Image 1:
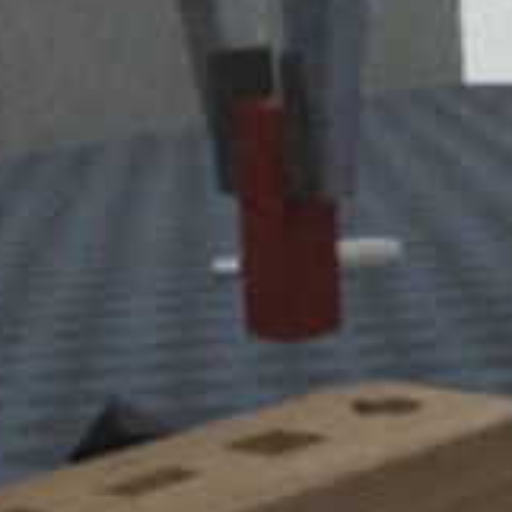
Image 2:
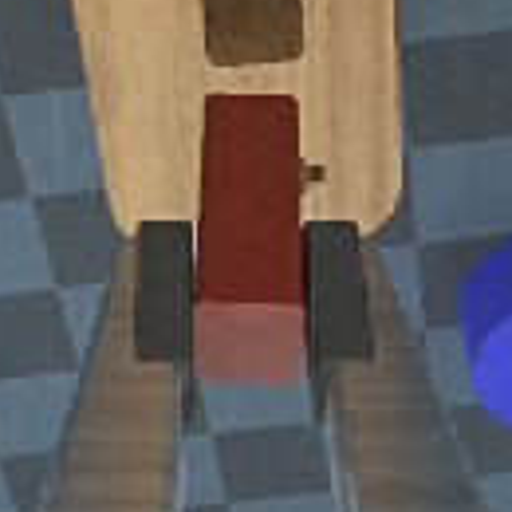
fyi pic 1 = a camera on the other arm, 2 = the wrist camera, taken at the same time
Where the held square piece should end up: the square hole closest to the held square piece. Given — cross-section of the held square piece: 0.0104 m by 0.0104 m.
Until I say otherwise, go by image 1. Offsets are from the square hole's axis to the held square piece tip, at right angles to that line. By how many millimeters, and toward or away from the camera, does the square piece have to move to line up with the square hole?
1.9 mm toward the camera.
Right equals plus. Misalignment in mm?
3.9 mm
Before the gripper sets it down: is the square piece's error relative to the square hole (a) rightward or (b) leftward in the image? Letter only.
a
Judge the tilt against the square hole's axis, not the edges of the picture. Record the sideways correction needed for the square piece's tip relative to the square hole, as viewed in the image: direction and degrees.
Right, 2°
